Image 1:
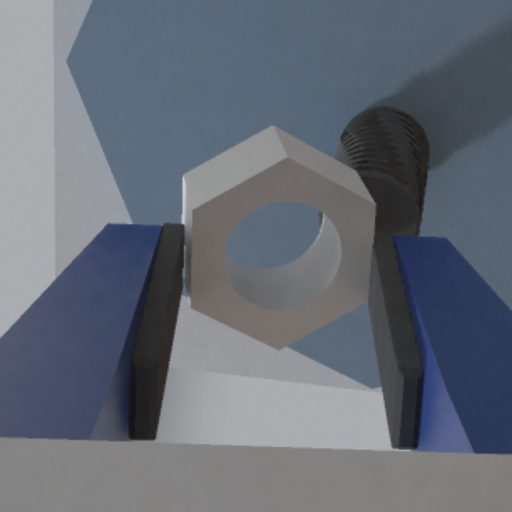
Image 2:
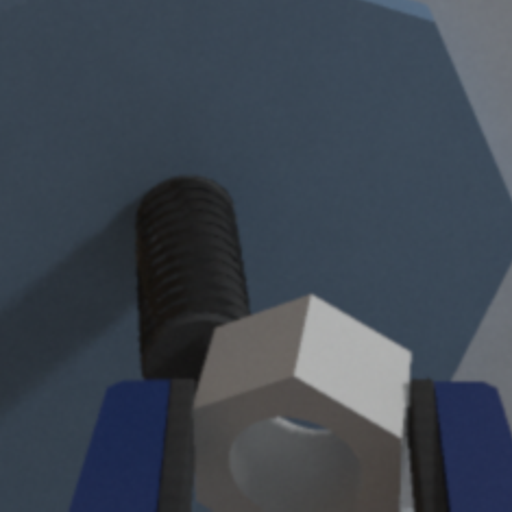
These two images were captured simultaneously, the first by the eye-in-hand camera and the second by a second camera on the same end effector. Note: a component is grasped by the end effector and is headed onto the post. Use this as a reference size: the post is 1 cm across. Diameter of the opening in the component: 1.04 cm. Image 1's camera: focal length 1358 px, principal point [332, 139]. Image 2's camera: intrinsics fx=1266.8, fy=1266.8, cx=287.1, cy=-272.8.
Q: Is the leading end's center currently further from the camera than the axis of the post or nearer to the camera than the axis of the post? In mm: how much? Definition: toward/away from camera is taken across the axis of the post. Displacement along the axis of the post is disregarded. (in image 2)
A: 1.4 mm further
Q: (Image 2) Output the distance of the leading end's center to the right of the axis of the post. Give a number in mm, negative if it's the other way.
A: 9.1
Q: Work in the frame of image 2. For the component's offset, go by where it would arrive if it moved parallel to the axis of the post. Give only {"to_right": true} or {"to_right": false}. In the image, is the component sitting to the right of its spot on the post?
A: {"to_right": true}
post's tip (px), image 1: [368, 221]
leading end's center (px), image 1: [268, 218]
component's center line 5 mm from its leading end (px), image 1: [276, 239]
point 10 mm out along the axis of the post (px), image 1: [358, 268]
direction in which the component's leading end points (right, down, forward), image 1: [-0.20, -0.34, 0.92]
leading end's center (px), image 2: [312, 381]
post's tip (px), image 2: [199, 365]
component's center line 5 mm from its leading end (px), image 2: [303, 432]
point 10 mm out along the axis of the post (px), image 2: [208, 465]
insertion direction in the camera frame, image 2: [-0.14, -0.29, 0.95]
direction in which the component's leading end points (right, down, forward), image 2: [0.17, -0.32, 0.93]
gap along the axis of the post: 2.6 mm
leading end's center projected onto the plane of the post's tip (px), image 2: [307, 357]
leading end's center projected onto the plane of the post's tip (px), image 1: [272, 206]
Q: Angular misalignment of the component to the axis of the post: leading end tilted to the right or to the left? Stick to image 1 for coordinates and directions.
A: left
